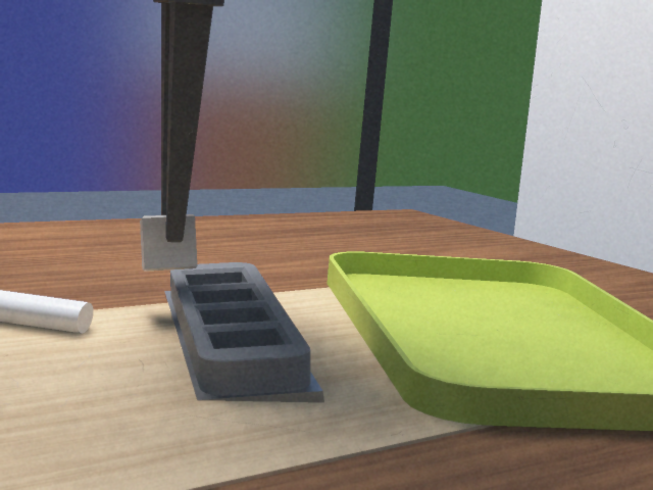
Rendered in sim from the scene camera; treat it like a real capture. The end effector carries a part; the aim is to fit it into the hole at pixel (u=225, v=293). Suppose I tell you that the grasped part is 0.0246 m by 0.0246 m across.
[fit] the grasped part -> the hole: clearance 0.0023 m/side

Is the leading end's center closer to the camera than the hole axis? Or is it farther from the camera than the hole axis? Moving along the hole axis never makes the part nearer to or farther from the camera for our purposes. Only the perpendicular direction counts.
Farther
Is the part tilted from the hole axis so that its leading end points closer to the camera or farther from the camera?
Closer
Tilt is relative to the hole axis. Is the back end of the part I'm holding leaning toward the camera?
No.
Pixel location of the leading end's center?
[169, 269]
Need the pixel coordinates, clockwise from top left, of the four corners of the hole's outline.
[191, 287], [251, 284], [260, 299], [197, 302]
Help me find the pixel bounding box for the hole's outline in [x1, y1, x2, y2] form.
[191, 284, 260, 302]
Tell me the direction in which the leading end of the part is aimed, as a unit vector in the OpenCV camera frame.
[0.05, 1.00, -0.02]
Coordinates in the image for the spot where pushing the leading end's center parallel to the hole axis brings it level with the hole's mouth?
[170, 289]
